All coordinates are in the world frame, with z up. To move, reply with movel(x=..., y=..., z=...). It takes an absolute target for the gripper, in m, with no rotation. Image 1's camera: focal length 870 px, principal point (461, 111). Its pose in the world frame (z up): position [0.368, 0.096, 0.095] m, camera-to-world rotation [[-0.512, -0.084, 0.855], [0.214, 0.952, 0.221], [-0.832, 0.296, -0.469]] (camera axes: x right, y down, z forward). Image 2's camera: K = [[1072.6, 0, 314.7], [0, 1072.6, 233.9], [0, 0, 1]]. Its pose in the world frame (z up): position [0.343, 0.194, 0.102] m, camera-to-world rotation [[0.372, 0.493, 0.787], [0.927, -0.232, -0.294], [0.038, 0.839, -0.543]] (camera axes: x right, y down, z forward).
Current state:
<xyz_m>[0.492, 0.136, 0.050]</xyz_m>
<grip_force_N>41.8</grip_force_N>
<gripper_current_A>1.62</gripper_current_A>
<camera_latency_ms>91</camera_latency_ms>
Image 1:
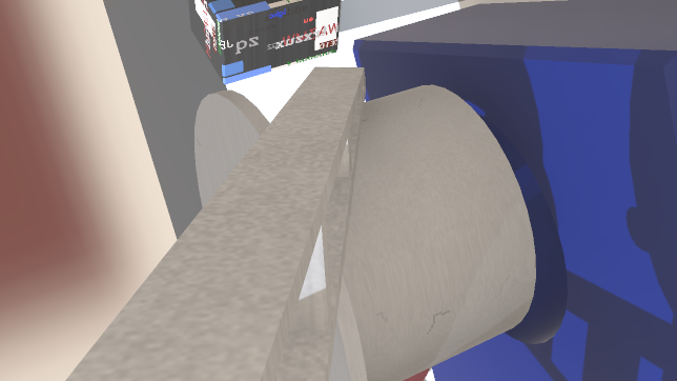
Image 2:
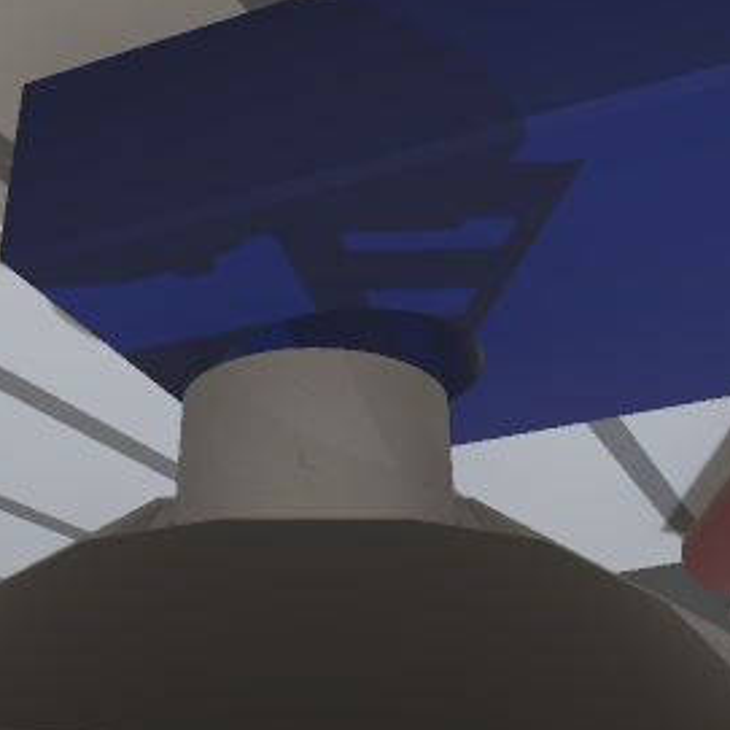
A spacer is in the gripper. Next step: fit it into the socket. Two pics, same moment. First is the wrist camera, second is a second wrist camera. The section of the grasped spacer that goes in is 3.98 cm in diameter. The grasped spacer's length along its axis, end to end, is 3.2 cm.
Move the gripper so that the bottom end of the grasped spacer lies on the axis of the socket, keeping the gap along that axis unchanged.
movel(x=0.494, y=0.141, z=0.050)
